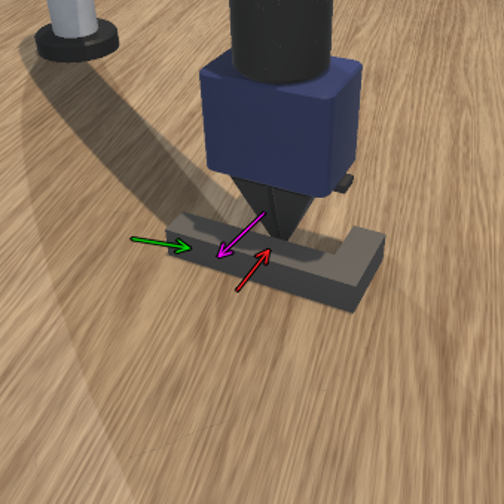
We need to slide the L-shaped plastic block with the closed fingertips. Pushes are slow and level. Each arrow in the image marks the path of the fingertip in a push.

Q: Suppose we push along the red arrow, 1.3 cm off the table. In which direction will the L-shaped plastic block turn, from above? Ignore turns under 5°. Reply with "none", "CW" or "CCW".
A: CW
